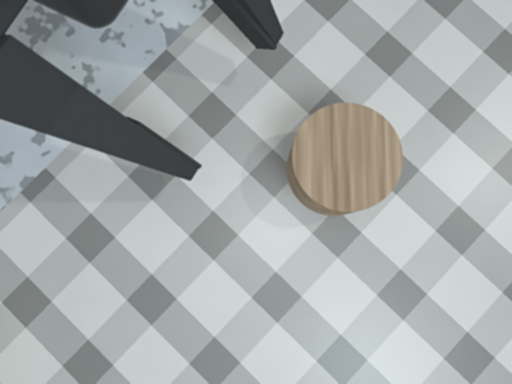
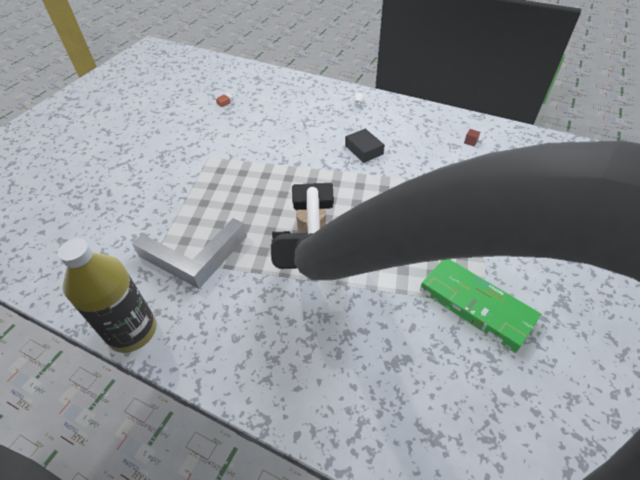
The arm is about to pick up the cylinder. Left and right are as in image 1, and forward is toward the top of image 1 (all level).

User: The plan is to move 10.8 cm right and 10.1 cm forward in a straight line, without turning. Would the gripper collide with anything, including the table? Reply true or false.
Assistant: true
